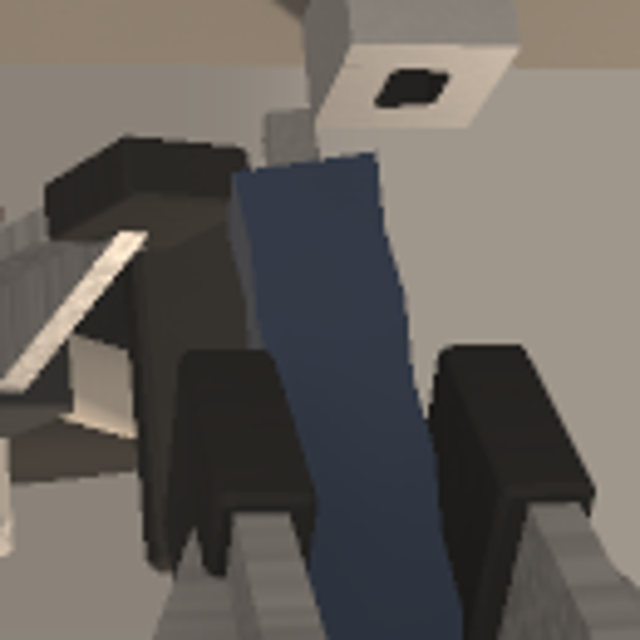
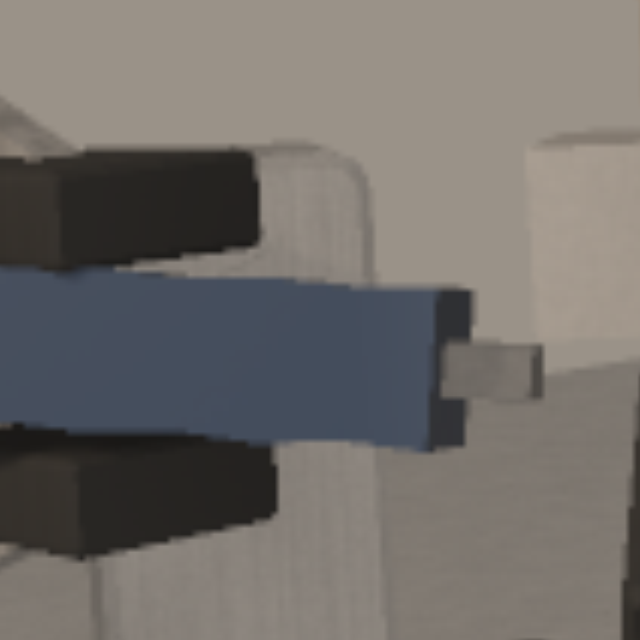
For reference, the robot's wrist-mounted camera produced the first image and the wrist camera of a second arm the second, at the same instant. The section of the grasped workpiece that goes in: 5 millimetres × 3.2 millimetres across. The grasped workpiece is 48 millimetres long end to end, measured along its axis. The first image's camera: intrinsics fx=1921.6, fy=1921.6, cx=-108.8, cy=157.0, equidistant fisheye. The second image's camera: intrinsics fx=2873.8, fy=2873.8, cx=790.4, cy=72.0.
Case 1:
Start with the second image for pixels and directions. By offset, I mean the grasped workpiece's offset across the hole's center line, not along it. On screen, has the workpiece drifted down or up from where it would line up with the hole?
Down
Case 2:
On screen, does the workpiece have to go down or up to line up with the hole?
Up
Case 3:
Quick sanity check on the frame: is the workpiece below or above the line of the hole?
Below
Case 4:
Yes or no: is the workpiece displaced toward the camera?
Yes
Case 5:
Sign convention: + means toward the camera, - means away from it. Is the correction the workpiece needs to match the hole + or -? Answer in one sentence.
The correction is -.
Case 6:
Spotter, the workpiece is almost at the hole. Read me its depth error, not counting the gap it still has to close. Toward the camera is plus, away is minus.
+3.8 mm
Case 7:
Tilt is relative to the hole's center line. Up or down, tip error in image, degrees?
Down 5.6°
